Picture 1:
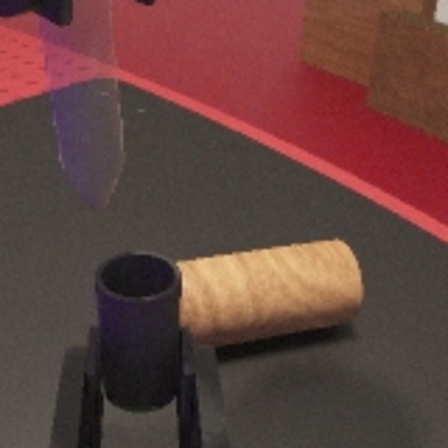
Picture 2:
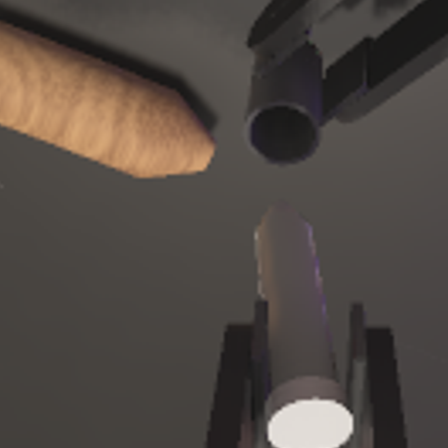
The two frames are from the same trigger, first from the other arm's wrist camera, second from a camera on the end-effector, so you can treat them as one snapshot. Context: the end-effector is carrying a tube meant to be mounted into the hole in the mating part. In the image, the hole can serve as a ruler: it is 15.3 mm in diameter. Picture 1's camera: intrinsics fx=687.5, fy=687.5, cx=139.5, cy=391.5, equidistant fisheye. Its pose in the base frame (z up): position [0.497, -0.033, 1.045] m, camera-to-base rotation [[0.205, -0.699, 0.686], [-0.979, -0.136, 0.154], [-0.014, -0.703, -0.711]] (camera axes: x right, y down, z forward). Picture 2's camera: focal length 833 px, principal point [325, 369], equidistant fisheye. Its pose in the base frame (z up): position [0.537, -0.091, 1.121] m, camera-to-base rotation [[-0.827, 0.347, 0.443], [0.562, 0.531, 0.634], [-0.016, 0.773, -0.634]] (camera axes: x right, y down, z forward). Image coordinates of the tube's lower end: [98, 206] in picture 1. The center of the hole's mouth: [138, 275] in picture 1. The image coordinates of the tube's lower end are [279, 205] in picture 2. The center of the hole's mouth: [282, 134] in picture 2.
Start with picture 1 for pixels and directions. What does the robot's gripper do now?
Swing the tube's rear end 3° to the right and 9° away from the viewer, pivoting on its tip. Shift the tube 7.4 mm to the right and 9.1 mm toward the viewer. Then push it straight in.
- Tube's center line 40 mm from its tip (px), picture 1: [76, 28]
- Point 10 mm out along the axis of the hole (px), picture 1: [137, 233]
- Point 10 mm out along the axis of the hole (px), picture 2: [279, 160]
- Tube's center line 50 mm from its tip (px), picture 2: [301, 363]
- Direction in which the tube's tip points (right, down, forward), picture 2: [-0.12, -0.72, 0.69]
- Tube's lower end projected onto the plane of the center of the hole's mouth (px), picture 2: [281, 174]
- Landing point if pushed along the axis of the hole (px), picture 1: [101, 252]
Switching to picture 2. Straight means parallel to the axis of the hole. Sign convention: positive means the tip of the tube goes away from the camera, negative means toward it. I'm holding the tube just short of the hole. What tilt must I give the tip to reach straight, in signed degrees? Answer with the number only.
-5
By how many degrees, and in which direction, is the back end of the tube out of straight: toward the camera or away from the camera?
5°, toward the camera
